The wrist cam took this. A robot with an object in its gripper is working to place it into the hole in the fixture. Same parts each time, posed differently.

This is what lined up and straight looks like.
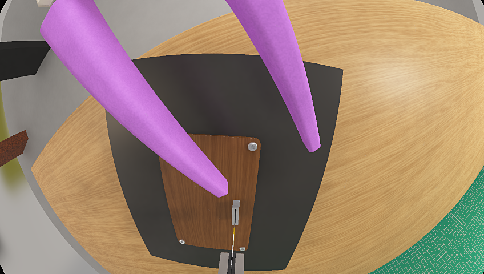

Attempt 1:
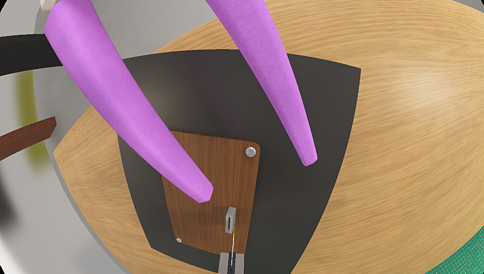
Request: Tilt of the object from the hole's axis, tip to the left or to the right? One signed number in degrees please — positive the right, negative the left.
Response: -10
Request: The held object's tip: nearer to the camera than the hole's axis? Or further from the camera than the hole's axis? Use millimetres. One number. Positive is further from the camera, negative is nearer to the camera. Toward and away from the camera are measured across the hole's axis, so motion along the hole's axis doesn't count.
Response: 0.4
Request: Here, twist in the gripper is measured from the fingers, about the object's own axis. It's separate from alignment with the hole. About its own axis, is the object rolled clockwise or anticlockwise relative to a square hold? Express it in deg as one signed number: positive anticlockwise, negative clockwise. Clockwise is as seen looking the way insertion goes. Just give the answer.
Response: 0
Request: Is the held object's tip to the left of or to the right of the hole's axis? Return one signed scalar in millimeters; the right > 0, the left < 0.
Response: 5.0
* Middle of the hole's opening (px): [228, 224]
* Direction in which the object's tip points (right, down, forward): [0.01, -0.33, 0.94]

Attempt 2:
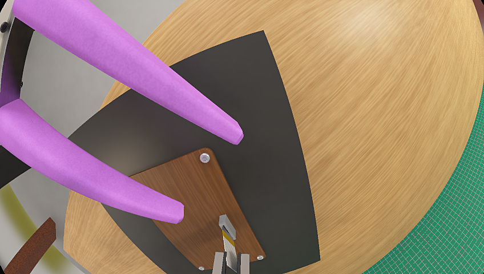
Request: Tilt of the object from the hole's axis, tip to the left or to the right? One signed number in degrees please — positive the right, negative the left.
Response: -7
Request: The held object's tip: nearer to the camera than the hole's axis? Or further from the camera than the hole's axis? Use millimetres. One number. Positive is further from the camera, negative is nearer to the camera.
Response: -0.2
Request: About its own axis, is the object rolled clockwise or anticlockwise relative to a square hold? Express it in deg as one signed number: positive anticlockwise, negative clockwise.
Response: 31
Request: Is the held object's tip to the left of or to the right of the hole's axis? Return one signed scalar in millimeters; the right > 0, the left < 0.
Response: 0.0
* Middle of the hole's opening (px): [227, 232]
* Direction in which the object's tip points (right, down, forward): [-0.18, -0.24, 0.95]

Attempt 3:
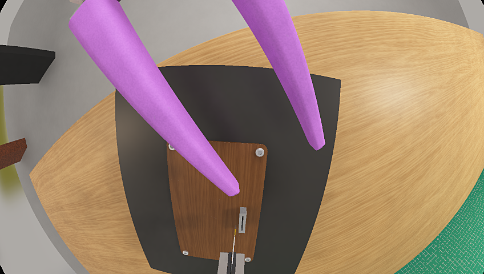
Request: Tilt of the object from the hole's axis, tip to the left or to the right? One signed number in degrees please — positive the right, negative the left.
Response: 1
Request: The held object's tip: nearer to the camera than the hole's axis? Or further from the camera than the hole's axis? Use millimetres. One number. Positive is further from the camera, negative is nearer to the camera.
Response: -0.2
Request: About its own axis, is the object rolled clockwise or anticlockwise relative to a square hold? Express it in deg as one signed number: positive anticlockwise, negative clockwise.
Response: -3
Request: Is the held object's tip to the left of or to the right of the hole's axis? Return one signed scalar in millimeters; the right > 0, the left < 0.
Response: -5.3
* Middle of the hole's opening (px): [242, 223]
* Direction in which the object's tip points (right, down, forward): [0.02, -0.23, 0.97]
